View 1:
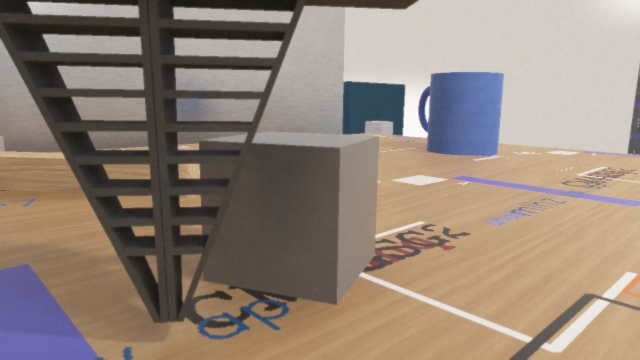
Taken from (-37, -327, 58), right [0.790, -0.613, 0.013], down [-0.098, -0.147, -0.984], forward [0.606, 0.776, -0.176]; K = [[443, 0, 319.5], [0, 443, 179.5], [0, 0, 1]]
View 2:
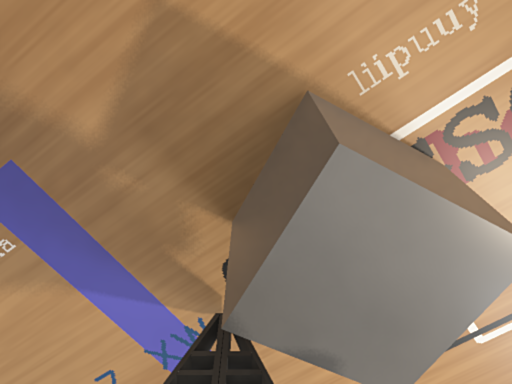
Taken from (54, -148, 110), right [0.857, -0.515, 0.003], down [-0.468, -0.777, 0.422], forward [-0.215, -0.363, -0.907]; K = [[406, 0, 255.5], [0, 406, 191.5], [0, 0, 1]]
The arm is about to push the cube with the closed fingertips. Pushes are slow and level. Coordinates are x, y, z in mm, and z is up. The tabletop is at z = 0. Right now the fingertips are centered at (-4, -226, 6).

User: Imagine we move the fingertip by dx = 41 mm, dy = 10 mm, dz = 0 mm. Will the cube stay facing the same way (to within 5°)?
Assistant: No.

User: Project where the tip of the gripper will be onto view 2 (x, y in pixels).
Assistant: (321, 247)

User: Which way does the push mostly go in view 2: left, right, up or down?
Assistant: right

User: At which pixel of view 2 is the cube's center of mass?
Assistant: (349, 232)

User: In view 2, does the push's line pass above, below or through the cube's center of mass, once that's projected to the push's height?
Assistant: Below it

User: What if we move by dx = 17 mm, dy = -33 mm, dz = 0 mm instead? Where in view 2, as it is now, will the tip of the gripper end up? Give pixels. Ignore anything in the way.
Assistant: (316, 364)

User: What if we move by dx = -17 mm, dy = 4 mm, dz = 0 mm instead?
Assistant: (176, 333)
